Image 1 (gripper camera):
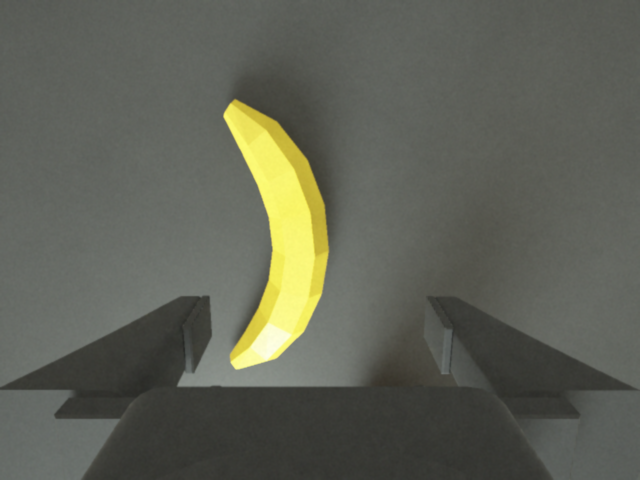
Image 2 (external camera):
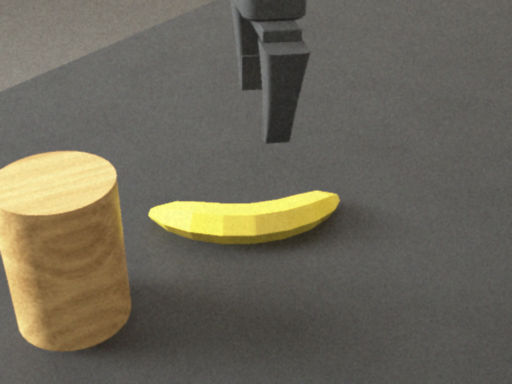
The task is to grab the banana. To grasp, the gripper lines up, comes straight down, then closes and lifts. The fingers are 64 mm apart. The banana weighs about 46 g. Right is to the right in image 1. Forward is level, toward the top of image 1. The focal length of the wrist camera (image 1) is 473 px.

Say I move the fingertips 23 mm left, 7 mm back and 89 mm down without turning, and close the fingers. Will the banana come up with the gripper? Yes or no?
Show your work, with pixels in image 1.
Open fingertips: (204, 253) and (336, 254)
Their height above the table: 6 mm
Way in: clear.
The fingers overlap it by 16 mm from their tips.
Width at the pads: 27 mm
Once gripped, the pads press on it about 5° from head-on.
Weight: about 46 g
Center of mass: (284, 248), 8 mm horizontally from the middle of where it's gripped
The pads can hold that.
Answer: Yes

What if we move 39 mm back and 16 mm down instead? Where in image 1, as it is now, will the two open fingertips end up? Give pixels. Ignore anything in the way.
(227, 399) and (408, 400)

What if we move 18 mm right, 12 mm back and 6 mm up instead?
(270, 360) and (487, 361)

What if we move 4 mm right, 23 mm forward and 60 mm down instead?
(248, 204) and (404, 205)

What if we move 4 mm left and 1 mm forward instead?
(197, 312) and (411, 312)

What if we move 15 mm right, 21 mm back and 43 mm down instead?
(275, 321) and (435, 321)

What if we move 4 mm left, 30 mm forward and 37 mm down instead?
(217, 195) and (396, 195)

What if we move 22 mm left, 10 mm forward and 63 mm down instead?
(189, 233) and (340, 233)

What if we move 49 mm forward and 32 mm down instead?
(223, 142) and (412, 142)
